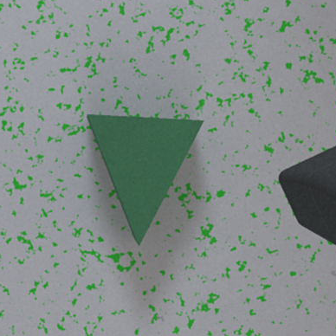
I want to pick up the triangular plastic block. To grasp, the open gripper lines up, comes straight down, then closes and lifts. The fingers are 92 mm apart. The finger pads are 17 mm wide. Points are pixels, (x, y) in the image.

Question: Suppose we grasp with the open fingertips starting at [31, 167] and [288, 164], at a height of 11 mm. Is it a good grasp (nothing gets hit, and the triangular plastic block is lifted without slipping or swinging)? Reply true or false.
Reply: true
